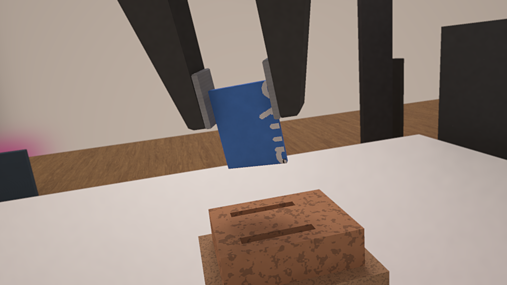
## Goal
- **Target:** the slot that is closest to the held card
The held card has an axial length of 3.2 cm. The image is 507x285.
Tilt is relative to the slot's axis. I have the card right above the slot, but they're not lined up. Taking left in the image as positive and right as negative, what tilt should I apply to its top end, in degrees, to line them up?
-7°
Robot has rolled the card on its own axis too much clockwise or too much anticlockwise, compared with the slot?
clockwise
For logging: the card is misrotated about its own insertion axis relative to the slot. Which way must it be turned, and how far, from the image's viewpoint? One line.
counterclockwise 29 degrees
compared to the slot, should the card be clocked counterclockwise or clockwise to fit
counterclockwise
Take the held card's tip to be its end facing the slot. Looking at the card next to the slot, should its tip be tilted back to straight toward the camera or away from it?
Its tip should be tilted back toward the camera.
